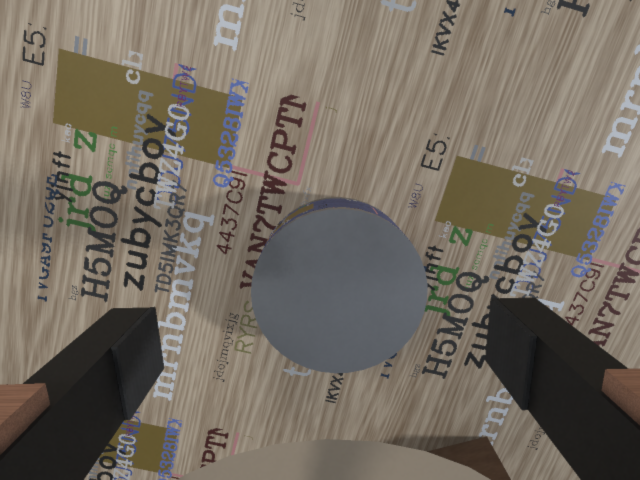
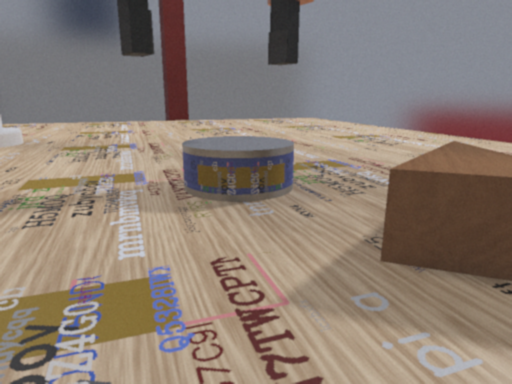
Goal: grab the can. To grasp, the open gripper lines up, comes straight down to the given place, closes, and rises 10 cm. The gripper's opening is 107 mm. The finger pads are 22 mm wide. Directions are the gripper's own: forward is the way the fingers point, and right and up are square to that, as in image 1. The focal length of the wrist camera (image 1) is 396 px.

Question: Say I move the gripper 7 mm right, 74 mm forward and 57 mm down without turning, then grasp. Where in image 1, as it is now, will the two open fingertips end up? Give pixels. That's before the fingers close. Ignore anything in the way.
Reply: (239, 363) and (435, 359)

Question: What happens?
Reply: It slips out as the fingers close.
